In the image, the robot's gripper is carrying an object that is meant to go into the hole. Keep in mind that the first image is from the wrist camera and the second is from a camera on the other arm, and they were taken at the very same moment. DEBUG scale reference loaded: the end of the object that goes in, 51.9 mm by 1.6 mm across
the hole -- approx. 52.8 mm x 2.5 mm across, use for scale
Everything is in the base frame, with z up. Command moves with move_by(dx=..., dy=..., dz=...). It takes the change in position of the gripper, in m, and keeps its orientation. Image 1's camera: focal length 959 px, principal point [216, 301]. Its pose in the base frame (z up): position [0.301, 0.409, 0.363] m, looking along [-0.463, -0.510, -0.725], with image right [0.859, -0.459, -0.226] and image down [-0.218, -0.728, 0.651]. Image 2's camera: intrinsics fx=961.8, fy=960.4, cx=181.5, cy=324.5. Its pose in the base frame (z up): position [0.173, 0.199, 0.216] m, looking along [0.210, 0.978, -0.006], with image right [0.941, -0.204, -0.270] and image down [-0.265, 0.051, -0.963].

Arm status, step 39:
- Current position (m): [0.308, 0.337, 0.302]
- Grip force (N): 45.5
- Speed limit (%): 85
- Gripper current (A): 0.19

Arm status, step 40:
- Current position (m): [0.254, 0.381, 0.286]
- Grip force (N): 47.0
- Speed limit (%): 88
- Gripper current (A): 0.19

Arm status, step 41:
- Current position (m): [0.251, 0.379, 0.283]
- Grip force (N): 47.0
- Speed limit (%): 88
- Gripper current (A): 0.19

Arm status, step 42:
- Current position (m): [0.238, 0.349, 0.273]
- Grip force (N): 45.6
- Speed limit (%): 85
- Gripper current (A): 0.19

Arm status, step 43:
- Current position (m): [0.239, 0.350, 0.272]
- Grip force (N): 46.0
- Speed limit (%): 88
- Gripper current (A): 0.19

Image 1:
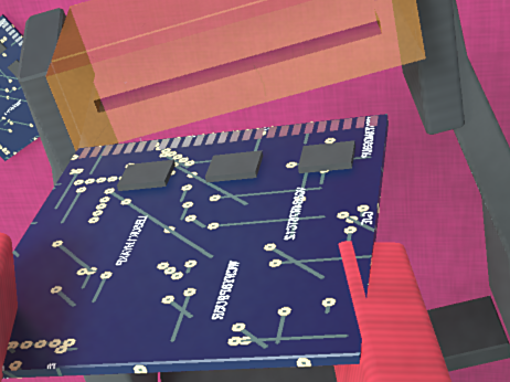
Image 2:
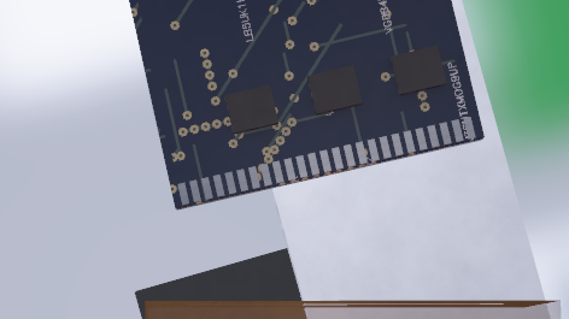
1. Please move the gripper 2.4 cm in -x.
move_by(dx=-0.024, dy=0.000, dz=0.000)
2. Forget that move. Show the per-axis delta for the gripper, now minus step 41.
[-0.012, -0.029, -0.011]
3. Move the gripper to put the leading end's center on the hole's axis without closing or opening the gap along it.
move_by(dx=0.003, dy=0.002, dz=-0.001)
